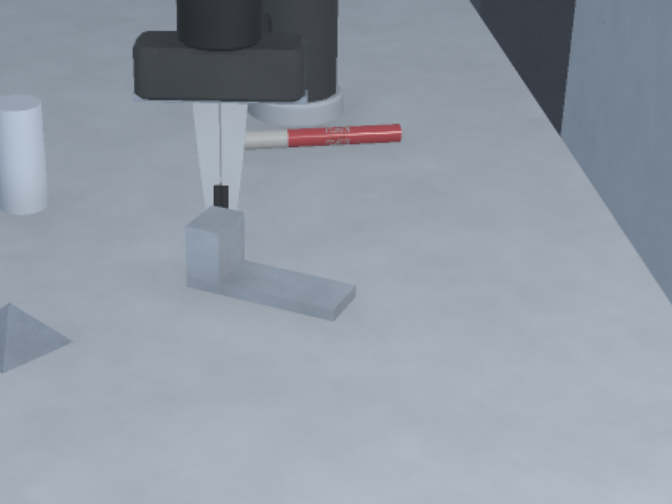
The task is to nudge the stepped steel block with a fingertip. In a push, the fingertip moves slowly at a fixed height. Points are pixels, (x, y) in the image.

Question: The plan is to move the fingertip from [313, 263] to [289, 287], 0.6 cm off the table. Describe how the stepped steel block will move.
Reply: It slides, and turns clockwise by about 25° (seen from above).
